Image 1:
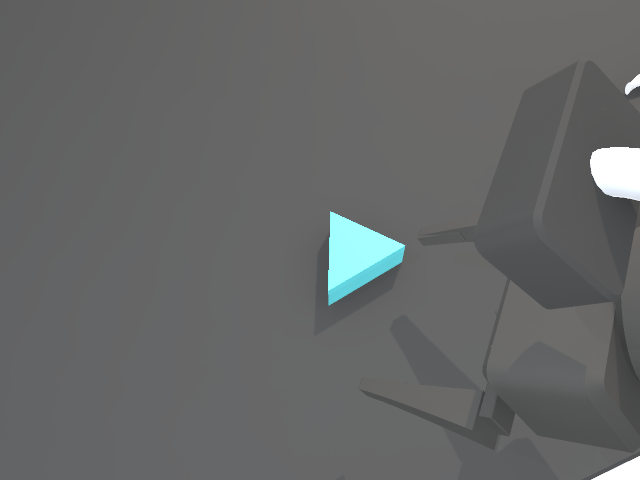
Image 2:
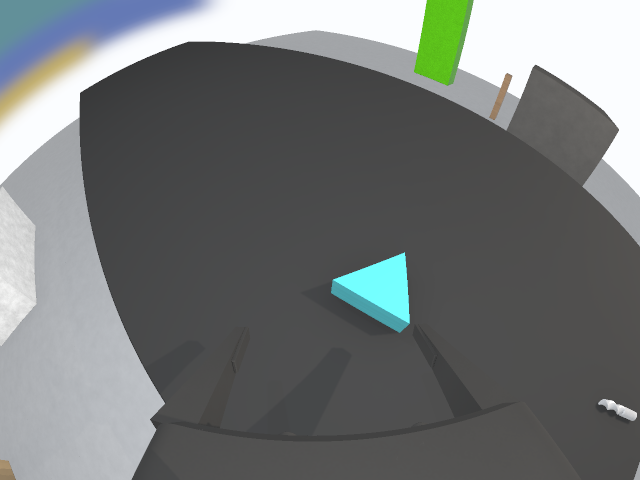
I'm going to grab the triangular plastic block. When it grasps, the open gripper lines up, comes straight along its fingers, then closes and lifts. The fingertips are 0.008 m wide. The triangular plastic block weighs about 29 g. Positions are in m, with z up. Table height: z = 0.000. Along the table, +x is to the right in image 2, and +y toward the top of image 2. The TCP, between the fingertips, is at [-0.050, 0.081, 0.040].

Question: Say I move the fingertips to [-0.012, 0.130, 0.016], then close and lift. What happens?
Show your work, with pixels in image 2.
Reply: Open fingertips: [319, 277] and [438, 274]
Their height above the table: 0.016 m
Way in: clear.
The fingers overlap it by 0.015 m from their tips.
Width at the pads: 0.053 m
Once gripped, the pads press on it about 5° from head-on.
Weight: about 29 g
Center of mass: [380, 290]
The pads can hold that.
Answer: It's held firmly, and lifts cleanly.

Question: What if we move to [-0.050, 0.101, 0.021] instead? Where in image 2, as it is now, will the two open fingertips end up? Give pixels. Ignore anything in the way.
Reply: [259, 311] and [399, 309]

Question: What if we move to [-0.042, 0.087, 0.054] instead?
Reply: [261, 316] and [434, 311]

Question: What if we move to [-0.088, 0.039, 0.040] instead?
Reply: [179, 397] and [352, 410]

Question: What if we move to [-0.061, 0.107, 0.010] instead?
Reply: [249, 307] and [380, 307]

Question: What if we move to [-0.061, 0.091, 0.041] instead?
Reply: [233, 315] and [394, 315]

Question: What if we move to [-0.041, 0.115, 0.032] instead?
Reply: [272, 285] and [414, 283]
